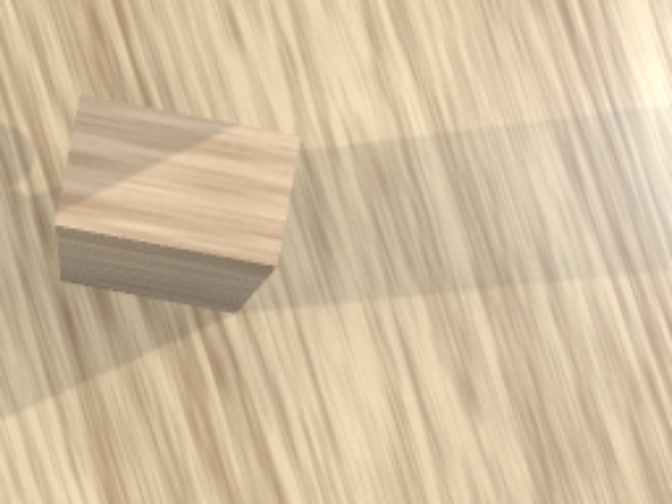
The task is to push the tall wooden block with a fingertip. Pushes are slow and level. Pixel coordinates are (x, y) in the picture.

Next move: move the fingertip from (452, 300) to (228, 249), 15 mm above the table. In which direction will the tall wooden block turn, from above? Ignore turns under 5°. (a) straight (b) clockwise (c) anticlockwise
a

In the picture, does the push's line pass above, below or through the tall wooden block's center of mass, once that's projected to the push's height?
Through it

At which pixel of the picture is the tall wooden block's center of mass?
(166, 217)

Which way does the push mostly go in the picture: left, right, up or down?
left
